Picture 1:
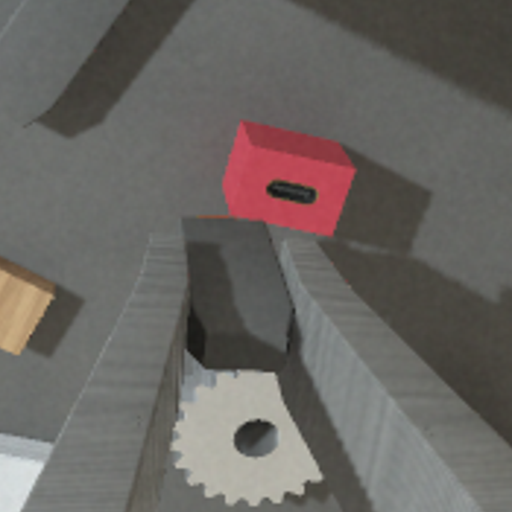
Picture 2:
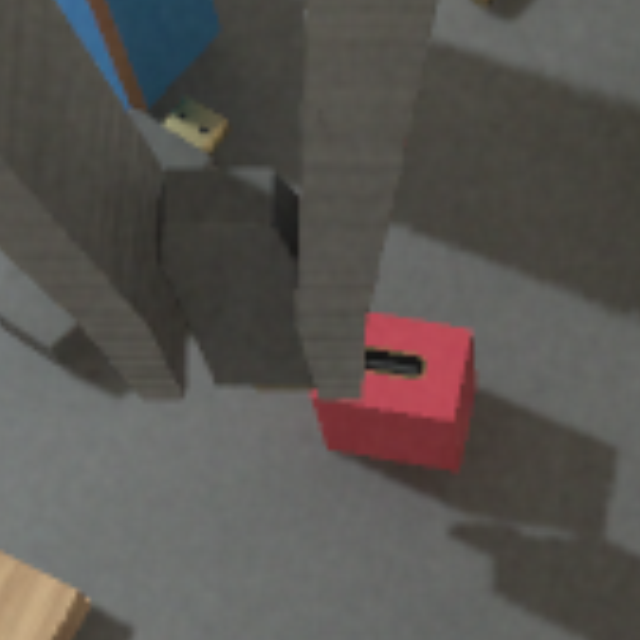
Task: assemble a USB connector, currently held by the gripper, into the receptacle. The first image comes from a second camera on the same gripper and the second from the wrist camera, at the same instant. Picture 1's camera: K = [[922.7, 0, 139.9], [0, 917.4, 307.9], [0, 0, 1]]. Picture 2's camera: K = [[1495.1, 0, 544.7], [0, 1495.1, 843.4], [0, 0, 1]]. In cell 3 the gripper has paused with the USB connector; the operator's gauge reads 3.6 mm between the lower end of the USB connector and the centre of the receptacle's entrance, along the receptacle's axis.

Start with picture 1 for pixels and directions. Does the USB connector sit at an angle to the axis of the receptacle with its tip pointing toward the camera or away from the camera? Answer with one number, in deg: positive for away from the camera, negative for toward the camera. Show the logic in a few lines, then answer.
If it were straight, the USB connector would be seen about 23° from end-on
It's seen about 25° from end-on
Its tail end leans 25 - 23 = 2° away from the camera, so its tip points toward the camera
So: -2

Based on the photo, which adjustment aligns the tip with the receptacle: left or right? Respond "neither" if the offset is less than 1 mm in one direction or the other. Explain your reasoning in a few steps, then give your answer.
Tip at (215, 221), receptacle at (292, 192)
Gap along the axis ≈ 3.6 mm
Pushed straight in, it lands at (214, 213)
Its miss has a component of 81.0 px left
Scale that way ≈ 5.74 px/mm
Offset = 81.0 / 5.74 = 14.1 mm
So: Right

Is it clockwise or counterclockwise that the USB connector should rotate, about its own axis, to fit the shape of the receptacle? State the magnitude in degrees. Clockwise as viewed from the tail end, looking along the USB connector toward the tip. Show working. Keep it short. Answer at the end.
Across its tip, its midline runs from (192, 220) to (239, 222)
Matched to the receptacle, that would run from (193, 216) to (238, 226)
So it's rolled about 10° counterclockwise
So: 10 deg clockwise
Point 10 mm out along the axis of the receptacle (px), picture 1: (301, 213)
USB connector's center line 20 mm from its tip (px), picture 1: (227, 274)
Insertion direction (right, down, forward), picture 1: [-0.01, -0.47, 0.89]
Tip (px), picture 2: (284, 383)
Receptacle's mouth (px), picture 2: (391, 363)
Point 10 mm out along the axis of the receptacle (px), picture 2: (384, 323)
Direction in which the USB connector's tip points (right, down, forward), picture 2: [-0.02, 0.13, 0.99]
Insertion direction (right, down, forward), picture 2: [-0.01, 0.17, 0.99]
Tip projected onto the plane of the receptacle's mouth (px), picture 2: (288, 396)

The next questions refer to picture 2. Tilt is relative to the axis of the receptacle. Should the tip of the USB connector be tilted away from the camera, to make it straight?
No

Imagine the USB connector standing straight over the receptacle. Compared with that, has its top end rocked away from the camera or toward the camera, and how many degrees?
Toward the camera, 2 degrees.
